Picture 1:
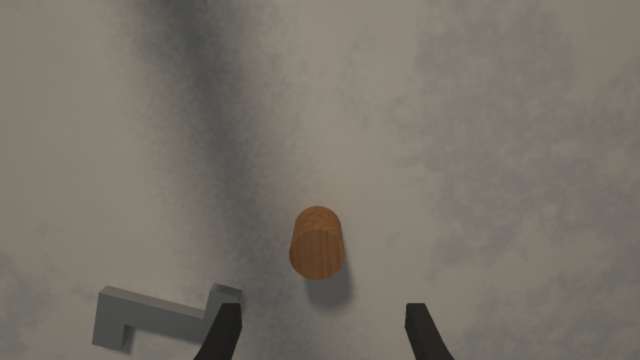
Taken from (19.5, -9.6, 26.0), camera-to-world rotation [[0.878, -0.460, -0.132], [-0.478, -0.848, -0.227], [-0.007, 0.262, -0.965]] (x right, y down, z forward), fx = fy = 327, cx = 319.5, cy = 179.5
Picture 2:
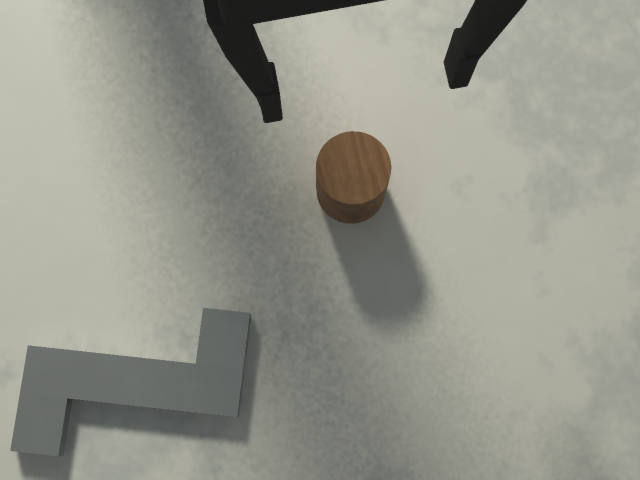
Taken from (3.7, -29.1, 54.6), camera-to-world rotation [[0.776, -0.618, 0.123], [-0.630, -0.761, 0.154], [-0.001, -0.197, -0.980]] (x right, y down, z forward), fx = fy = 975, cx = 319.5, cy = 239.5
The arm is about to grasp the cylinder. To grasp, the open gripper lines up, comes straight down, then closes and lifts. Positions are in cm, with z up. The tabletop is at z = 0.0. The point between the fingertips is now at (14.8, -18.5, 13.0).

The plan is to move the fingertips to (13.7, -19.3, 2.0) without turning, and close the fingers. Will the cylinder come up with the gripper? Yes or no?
Yes
